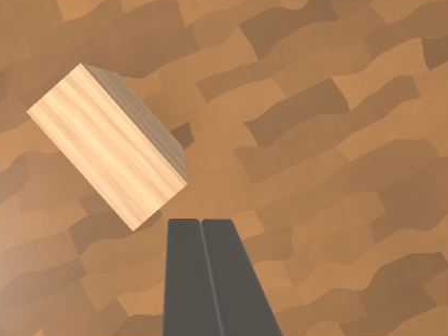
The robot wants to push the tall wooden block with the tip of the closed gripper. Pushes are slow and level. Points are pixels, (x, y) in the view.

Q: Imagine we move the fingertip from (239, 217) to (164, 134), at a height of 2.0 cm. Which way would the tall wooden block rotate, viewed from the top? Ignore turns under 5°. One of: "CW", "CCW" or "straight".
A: CCW
